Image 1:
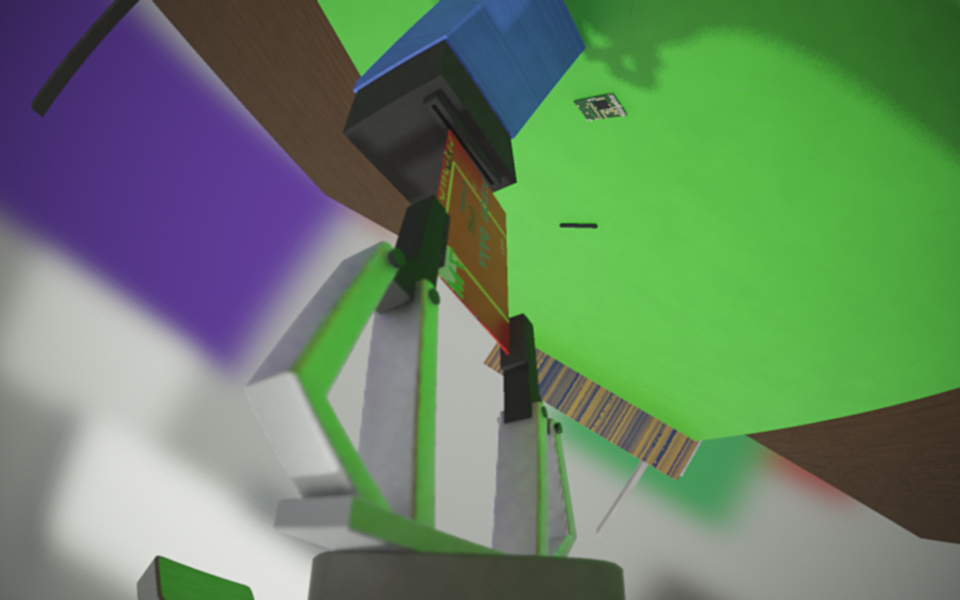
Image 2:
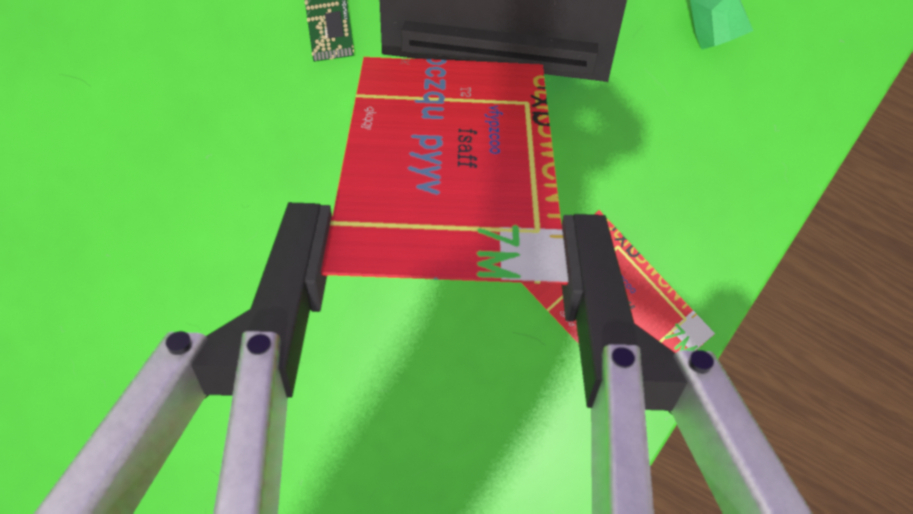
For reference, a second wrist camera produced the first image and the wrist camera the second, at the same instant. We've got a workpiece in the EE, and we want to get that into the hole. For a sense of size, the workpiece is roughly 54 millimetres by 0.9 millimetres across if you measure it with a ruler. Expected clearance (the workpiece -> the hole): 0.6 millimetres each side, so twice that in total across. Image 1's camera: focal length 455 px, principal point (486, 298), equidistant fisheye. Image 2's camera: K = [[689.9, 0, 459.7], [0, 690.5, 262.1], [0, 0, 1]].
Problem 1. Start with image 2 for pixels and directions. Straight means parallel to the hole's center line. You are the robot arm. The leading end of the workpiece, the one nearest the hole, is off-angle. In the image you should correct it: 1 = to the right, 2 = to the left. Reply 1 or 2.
1
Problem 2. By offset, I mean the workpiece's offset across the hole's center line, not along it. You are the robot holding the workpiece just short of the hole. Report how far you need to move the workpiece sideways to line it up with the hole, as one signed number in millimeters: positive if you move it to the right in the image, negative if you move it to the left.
+12 mm
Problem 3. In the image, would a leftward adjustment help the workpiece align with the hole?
No
